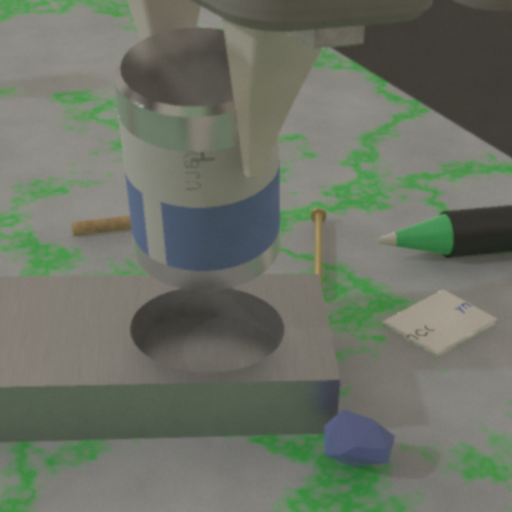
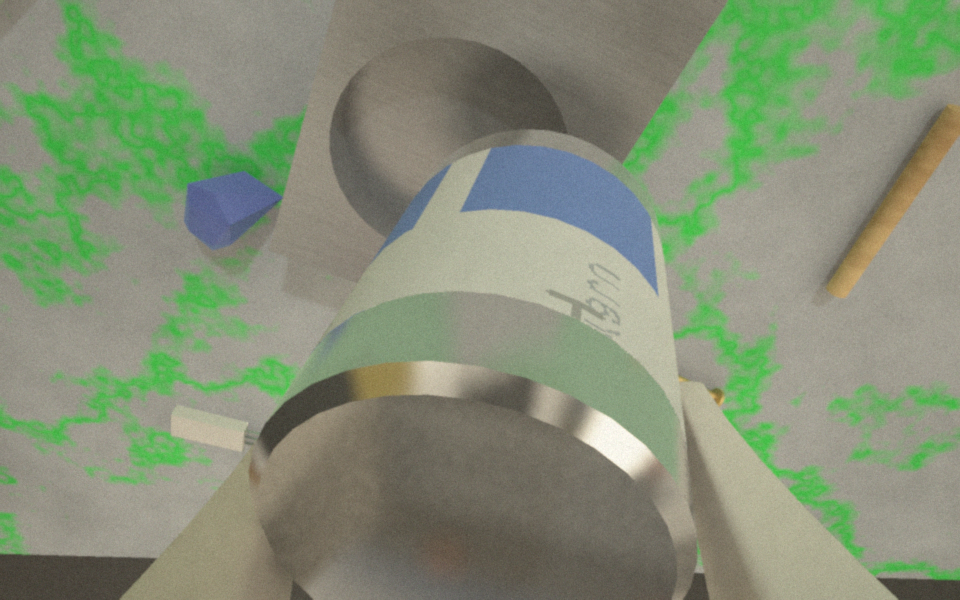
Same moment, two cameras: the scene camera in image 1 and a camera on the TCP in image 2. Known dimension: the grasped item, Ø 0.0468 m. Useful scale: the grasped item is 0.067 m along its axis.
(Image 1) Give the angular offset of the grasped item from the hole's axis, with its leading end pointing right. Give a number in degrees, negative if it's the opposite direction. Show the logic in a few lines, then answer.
Leading end at x=207, y=247
50 mm back along its center line: x=199, y=116
If it were straight, that would be at x=208, y=103
The difference has a component of 8.8 px left
At about 3.4 px/mm, that's 8.8 / 3.4 = 2.6 mm
Its rear end leans asin(2.6 / 50) = 3° that way, so its leading end points right
So: 3
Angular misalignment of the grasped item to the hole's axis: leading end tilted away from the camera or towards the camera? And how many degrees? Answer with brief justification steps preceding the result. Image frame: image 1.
If it were straight, the grasped item would be seen about 59° from end-on
It's seen about 51° from end-on
Its rear end leans 59 - 51 = 8° towards the camera, so its leading end points away from the camera
So: Away, 8°
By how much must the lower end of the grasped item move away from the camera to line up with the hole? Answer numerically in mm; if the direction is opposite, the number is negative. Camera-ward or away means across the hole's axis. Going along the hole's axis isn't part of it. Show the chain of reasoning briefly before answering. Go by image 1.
Image 1: leading end at x=207, y=247, hole at x=207, y=327
Image 2: leading end at x=531, y=248, hole at x=448, y=161
Let g be the gap along the axis, d the offset away from image 1's camera, and s the offset to the right in image 1
s ≈ 0.0 mm
In image 1 it looks 25.6 mm out along the axis: 0.83 g + 0.56 d = 25.6
In image 2 it looks 18.9 mm across the axis (right is positive): 0.98 d - 0.21 s = 18.9
Solving: g = 17.8 mm, d = 19.3 mm
So: -19.3
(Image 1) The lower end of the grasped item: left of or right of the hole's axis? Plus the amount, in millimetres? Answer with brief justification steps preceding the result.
Leading end at x=207, y=247, hole at x=207, y=327
Gap along the axis ≈ 17.9 mm
Pushed straight in, it lands at x=207, y=294
Its miss has a component of 0.1 px left
Scale that way ≈ 3.1 px/mm
Offset = 0.1 / 3.1 = 0.0 mm
So: 0.0 mm
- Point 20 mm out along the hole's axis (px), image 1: x=207, y=273
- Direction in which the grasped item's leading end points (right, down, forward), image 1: [-0.03, 0.71, 0.70]
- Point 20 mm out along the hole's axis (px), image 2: x=436, y=213
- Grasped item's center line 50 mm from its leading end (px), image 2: x=486, y=437
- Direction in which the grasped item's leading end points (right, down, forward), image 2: [0.18, -0.53, 0.83]
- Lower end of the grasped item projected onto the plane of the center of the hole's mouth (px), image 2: x=532, y=199
